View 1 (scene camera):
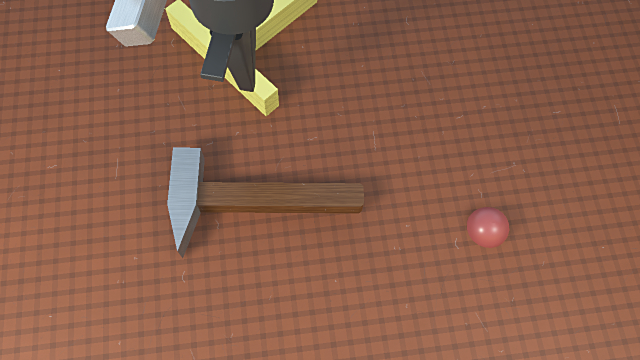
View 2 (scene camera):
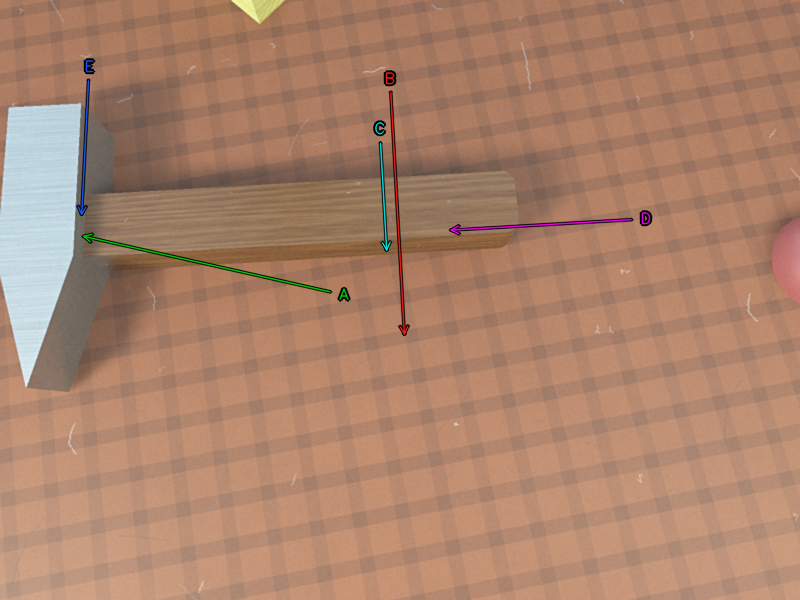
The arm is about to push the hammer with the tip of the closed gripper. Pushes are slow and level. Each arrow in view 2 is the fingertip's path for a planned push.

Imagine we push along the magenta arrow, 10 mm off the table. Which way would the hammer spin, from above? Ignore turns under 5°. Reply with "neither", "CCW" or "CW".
neither
